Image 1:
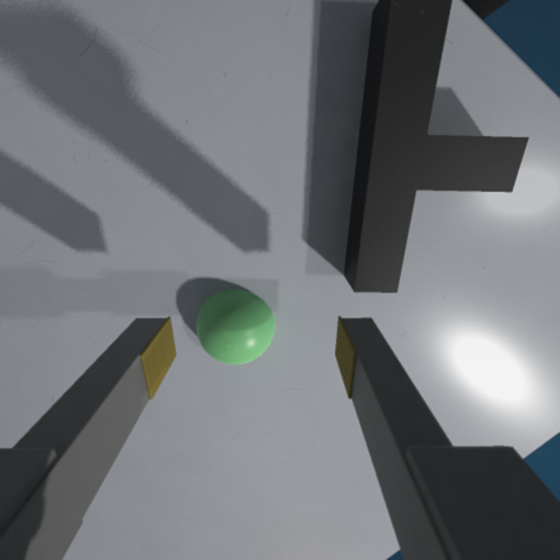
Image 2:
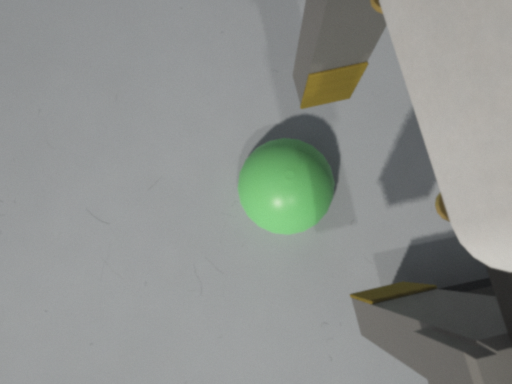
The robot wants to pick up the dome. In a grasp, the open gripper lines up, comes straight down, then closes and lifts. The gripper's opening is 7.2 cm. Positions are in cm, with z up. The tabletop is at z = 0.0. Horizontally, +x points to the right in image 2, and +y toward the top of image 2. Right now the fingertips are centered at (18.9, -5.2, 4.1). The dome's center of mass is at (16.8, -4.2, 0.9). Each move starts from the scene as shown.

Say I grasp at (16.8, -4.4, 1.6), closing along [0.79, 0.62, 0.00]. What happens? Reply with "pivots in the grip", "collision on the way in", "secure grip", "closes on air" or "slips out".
slips out

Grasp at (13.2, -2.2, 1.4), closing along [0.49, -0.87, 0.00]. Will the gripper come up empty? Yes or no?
Yes

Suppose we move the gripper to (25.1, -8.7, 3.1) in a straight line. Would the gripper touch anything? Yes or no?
No

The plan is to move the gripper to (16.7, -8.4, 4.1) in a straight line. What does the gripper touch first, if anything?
Nothing
